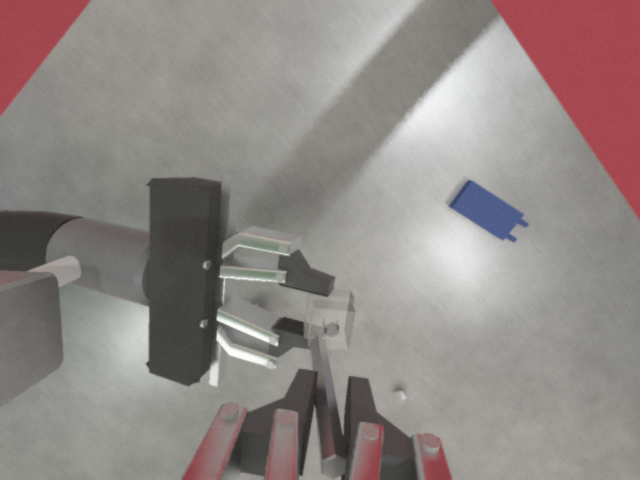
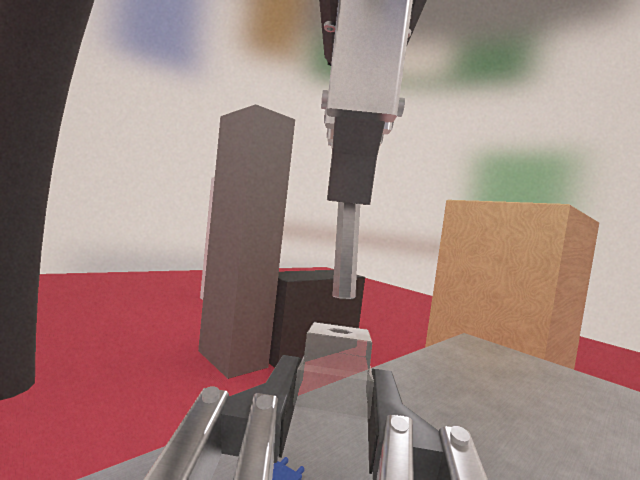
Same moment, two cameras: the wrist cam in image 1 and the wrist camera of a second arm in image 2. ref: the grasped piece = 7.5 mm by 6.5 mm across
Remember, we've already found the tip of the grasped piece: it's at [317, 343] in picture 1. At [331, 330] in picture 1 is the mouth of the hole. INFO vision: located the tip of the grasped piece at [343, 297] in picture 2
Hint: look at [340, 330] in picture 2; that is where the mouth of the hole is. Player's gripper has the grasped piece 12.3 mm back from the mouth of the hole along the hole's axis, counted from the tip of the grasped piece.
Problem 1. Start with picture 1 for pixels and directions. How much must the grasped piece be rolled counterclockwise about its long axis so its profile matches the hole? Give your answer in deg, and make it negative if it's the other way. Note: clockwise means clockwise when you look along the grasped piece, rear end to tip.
-4
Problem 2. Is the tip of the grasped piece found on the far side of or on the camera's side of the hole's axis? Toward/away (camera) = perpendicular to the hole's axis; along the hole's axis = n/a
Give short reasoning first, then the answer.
Picture 1: tip at [317, 343], hole at [331, 330]
Picture 2: tip at [343, 297], hole at [340, 330]
Let g be the gap along the axis, d the offset away from picture 1's camera, and s the offset to the right in picture 1
s ≈ -7.5 mm
In picture 1 it looks 4.1 mm out along the axis: 0.52 g + 0.85 d + 0.04 s = 4.1
In picture 2 it looks 10.6 mm out along the axis: 0.98 g + 0.06 d + 0.18 s = 10.6
Solving: g = 12.3 mm, d = -2.4 mm
So: camera's side
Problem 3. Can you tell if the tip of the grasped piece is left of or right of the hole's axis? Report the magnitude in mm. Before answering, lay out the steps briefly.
Tip at [317, 343], hole at [331, 330]
Gap along the axis ≈ 12.3 mm
Pushed straight in, it lands at [315, 328]
Its miss has a component of 15.7 px left
Scale that way ≈ 2.1 px/mm
Offset = 15.7 / 2.1 = 7.5 mm
So: left, 7.5 mm
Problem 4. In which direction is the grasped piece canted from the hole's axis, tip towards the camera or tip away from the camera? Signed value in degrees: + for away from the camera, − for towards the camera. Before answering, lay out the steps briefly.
If it were straight, the grasped piece would be seen about 33° from end-on
It's seen about 30° from end-on
Its rear end leans 33 - 30 = 3° towards the camera, so its tip points away from the camera
So: +3
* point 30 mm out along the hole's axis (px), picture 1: [341, 370]
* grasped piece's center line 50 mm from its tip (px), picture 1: [329, 433]
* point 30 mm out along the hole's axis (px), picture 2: [349, 245]
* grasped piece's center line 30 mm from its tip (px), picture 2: [349, 207]
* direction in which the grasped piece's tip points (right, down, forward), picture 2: [-0.06, 1.00, -0.07]
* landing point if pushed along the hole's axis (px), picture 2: [339, 335]
